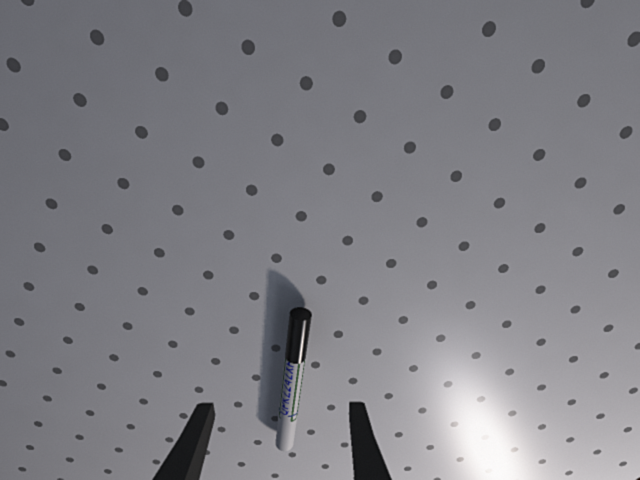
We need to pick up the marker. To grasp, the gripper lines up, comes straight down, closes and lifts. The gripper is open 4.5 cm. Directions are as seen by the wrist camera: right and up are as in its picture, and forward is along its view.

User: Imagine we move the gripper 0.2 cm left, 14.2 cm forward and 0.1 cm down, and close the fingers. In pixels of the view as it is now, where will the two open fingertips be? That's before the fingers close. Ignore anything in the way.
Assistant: (269, 318) and (330, 318)

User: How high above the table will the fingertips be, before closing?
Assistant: 0.6 cm

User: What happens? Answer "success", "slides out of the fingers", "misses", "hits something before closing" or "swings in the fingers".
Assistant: success

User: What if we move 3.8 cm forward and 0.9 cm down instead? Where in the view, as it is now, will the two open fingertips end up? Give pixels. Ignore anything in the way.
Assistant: (239, 389) and (342, 388)

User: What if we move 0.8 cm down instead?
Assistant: (214, 432) and (349, 431)

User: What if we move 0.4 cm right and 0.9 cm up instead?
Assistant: (226, 381) and (361, 380)

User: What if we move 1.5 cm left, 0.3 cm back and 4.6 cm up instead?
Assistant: (164, 271) and (303, 270)
